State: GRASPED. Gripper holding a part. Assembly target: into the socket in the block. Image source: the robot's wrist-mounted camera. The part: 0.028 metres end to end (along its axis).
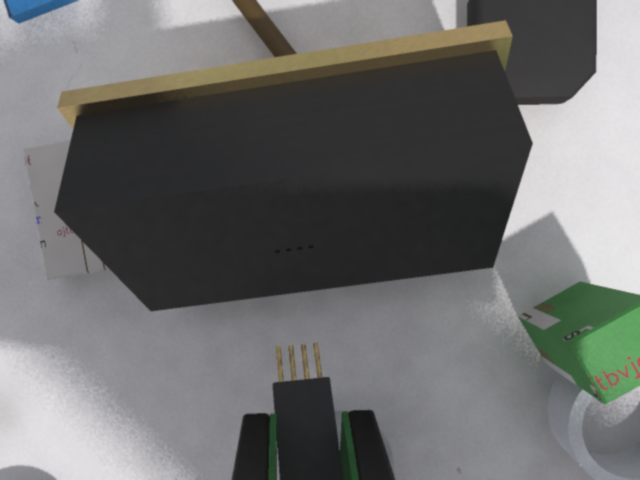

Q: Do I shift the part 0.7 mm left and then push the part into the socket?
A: No. That move goes the wrong way. Swing the part's back end 3° left, pivoting on its tip. Turn it 10° counterclockwise, as seen from its back end. Move the part 0.7 mm right. Then push it straight in.
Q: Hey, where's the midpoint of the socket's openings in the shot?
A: (294, 249)
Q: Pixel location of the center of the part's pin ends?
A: (296, 345)
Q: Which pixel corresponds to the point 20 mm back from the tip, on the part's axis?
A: (308, 448)
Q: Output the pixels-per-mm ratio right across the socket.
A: 4.4
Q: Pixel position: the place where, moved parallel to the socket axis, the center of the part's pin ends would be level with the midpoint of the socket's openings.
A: (291, 249)
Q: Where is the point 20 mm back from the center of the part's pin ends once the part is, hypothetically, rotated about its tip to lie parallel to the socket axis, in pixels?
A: (303, 448)
